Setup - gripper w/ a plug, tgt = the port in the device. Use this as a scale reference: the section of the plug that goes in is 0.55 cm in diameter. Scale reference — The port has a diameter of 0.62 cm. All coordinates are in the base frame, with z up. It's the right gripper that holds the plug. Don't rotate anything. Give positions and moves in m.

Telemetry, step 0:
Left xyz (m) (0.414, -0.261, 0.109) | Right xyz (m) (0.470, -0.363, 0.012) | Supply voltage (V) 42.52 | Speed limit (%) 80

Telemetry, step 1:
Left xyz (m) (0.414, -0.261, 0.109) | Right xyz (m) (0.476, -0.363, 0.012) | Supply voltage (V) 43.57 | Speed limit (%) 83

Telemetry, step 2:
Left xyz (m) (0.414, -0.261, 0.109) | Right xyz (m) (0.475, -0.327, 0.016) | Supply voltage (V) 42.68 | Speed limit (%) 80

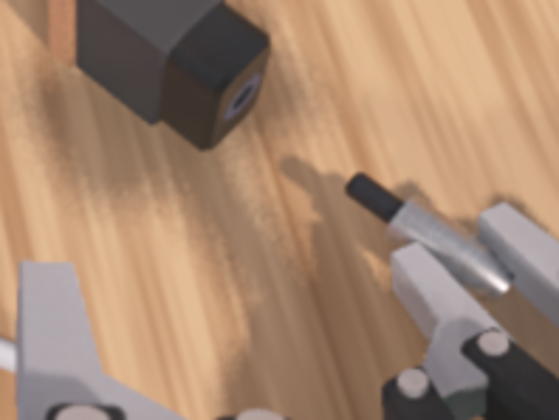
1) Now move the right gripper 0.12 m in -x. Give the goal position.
(0.355, -0.327, 0.016)
